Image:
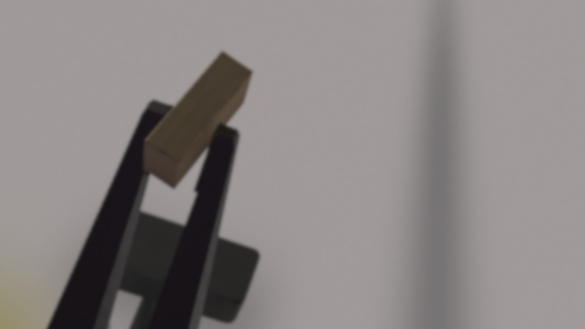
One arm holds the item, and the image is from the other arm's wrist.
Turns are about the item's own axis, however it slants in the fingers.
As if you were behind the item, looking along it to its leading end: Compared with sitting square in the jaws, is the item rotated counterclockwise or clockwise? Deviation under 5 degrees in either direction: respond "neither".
counterclockwise
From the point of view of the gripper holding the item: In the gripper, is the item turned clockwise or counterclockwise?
counterclockwise
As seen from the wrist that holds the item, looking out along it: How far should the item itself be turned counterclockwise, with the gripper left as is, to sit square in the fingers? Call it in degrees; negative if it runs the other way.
-15
